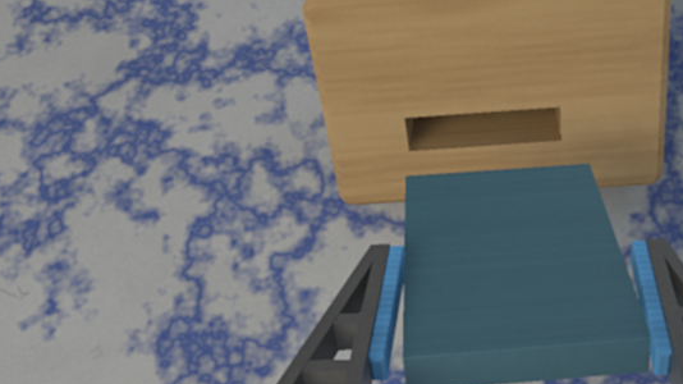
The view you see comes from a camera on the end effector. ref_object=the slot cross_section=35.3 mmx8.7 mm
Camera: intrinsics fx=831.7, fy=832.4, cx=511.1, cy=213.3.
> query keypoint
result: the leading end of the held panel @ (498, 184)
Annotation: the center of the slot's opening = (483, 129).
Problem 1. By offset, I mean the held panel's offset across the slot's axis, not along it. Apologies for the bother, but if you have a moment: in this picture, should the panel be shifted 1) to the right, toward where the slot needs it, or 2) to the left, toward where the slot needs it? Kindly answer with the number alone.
2

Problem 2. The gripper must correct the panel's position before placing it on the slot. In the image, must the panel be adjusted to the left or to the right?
To the left

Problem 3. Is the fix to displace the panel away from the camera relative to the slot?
Yes

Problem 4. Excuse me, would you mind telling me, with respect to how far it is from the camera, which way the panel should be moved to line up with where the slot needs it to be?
Farther from the camera

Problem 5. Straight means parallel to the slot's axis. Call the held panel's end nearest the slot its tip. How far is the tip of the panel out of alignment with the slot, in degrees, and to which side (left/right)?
3 degrees, left
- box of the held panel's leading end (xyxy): [405, 162, 589, 205]
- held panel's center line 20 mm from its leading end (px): (509, 248)
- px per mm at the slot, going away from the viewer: 3.9
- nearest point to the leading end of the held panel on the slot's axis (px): (486, 230)
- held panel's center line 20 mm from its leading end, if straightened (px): (501, 248)
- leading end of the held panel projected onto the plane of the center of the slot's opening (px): (493, 88)
